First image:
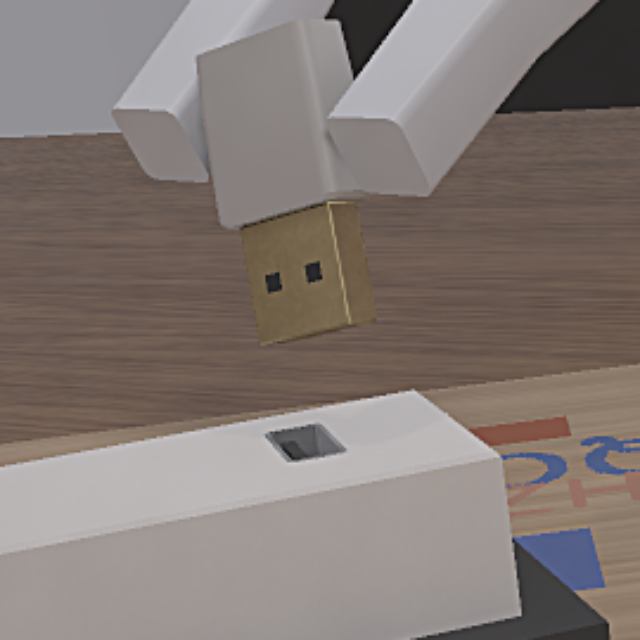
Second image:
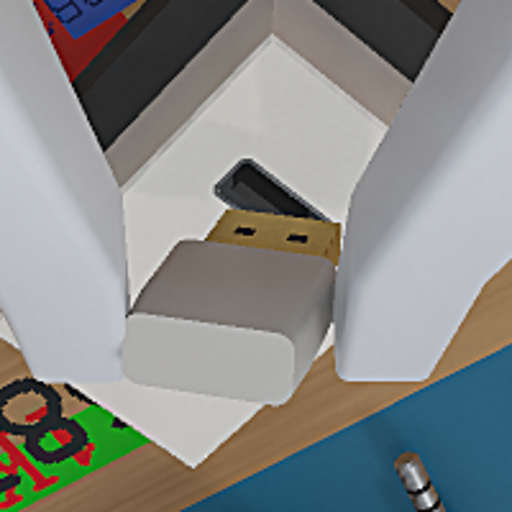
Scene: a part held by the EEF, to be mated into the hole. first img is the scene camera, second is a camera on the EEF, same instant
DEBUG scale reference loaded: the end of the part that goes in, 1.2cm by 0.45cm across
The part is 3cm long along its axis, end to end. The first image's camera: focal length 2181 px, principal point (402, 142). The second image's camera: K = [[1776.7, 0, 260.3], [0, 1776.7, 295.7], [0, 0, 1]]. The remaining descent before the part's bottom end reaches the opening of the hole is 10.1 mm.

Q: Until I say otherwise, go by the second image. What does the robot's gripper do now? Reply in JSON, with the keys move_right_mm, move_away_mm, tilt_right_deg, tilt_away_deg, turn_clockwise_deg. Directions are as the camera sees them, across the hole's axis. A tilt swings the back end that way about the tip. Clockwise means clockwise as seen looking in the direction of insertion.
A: {"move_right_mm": -0.9, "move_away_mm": 3.2, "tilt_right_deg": 12, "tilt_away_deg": 10, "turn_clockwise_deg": 39}
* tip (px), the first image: (318, 333)
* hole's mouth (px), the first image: (304, 442)
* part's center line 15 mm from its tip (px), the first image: (292, 184)
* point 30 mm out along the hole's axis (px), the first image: (262, 139)
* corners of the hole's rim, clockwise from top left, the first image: (268, 433), (316, 424), (343, 451), (292, 461)
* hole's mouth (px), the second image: (275, 209)
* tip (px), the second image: (282, 235)
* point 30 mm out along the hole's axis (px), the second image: (265, 378)
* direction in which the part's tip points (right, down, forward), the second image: [0.23, -0.39, 0.89]
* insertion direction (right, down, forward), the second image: [0.04, -0.56, 0.83]
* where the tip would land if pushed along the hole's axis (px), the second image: (285, 184)
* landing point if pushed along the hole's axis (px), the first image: (332, 434)
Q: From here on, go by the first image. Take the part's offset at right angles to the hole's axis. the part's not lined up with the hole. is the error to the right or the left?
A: to the right
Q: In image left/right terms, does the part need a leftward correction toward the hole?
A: Yes
